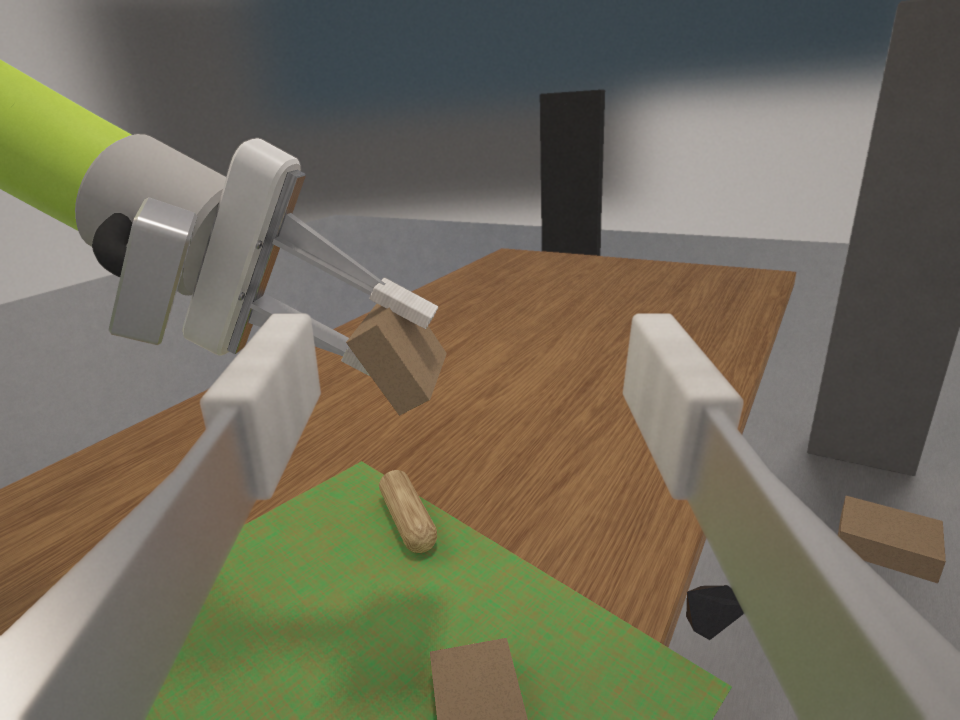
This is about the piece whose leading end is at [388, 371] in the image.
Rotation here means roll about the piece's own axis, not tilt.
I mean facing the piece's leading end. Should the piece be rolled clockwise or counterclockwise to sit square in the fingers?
counterclockwise
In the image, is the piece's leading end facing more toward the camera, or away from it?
toward
